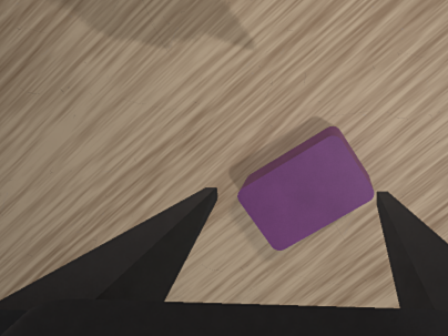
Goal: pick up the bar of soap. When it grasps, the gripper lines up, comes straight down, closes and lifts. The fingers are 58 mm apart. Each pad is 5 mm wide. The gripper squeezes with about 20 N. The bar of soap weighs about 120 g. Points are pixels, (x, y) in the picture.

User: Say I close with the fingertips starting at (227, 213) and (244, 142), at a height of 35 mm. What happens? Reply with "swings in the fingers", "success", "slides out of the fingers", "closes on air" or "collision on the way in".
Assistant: closes on air
